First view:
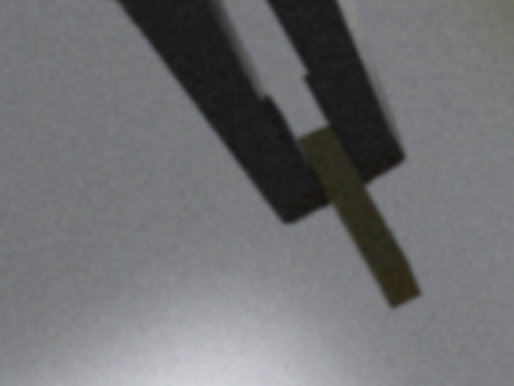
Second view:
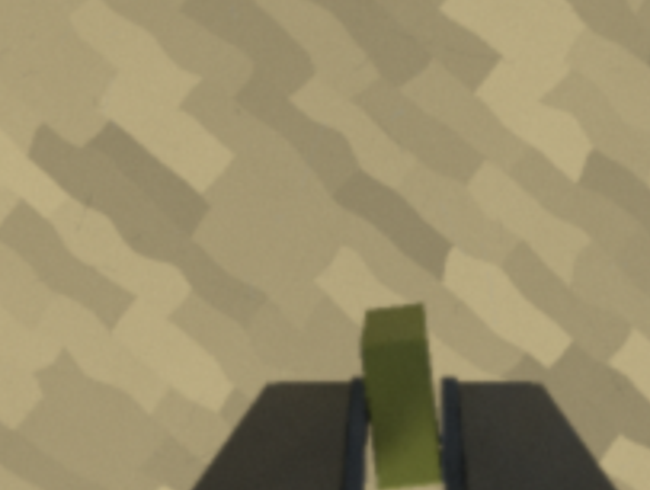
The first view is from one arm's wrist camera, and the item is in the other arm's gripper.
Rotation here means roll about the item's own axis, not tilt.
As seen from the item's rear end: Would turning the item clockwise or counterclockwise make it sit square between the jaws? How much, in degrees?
6.9° clockwise
